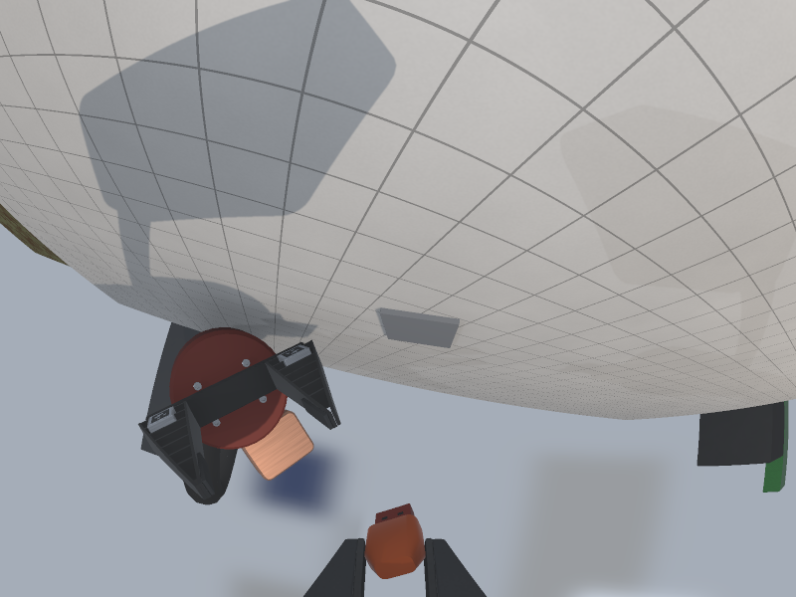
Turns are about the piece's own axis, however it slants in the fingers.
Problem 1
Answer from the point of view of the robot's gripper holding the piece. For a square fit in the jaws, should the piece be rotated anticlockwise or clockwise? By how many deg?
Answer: Clockwise, 21°
